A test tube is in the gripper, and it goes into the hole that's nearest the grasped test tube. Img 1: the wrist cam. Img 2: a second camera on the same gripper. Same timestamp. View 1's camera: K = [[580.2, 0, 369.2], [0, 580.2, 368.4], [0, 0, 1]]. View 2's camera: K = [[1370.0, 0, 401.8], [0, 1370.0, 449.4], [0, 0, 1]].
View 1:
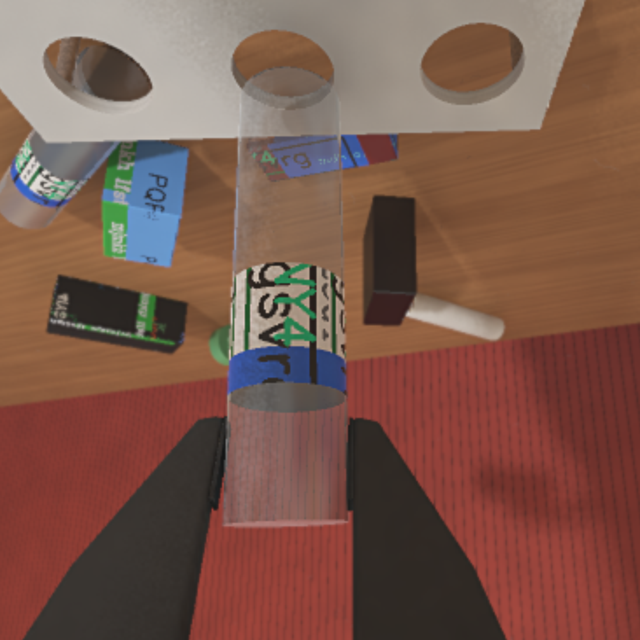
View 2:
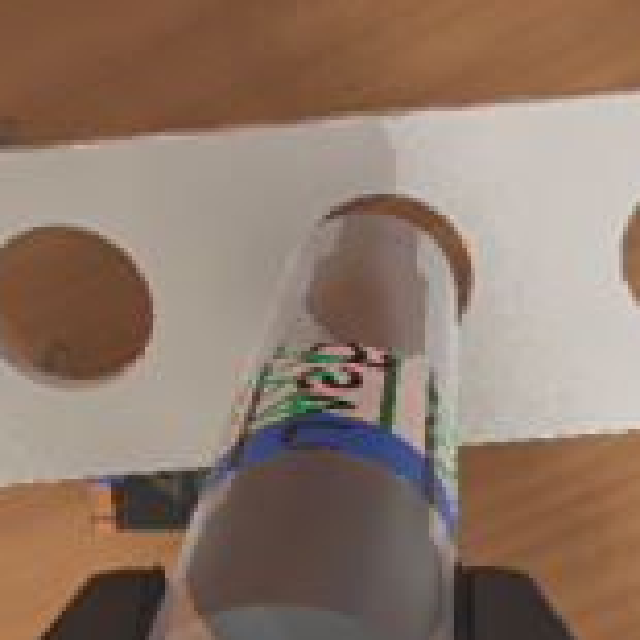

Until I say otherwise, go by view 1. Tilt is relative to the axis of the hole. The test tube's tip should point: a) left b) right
b
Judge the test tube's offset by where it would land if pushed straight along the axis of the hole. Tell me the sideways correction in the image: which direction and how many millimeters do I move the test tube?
Left, 2 mm
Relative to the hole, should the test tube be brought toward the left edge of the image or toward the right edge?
It should be brought toward the left edge.
